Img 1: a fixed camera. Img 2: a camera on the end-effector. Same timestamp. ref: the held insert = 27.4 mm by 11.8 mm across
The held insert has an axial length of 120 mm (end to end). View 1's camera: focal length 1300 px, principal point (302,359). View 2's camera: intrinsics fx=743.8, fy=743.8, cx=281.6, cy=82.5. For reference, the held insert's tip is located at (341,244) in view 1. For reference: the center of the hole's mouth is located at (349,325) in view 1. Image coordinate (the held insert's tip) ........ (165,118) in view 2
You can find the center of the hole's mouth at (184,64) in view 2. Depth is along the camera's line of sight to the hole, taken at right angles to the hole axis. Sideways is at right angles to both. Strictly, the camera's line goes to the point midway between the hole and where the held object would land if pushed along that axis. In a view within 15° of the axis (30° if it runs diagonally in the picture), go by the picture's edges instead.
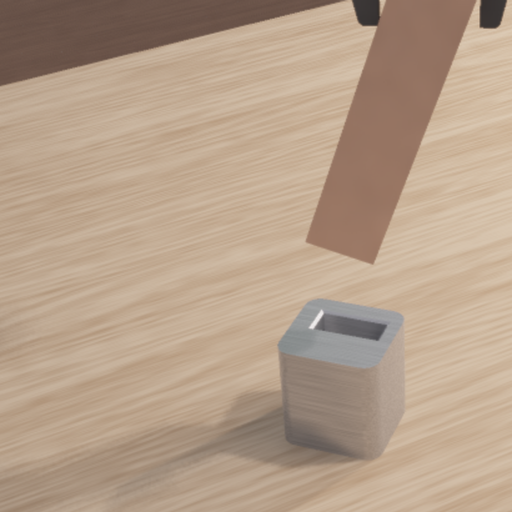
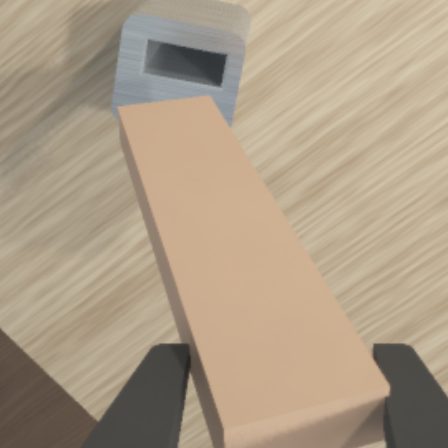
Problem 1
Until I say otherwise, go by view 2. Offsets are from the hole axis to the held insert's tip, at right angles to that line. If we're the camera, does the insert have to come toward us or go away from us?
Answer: toward us
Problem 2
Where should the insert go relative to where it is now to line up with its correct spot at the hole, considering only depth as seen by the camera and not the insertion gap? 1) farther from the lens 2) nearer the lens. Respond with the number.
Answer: 2
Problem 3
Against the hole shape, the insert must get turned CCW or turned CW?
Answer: CW
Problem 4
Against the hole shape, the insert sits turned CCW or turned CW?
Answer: CCW
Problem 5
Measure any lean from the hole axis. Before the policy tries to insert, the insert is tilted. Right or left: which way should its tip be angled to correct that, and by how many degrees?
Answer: Right, 20 degrees
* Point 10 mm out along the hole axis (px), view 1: (348,304)
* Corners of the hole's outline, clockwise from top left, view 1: (323,311), (387,322), (377,339), (312,327)
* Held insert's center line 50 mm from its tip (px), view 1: (379,140)
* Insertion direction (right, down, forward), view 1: [0.06, 0.81, 0.59]
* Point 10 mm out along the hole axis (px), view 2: (180,72)
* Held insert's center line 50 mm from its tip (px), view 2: (204,206)
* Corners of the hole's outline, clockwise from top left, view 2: (147,40), (226,55), (220,88), (142,73)
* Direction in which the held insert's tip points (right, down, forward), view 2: [-0.33, -0.38, 0.87]
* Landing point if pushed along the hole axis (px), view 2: (183,78)
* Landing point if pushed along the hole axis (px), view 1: (345,332)
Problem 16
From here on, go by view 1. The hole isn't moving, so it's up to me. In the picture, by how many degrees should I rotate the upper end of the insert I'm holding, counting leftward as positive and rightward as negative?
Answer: 17°
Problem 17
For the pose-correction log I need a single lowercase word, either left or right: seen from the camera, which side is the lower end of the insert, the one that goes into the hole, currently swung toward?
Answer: left
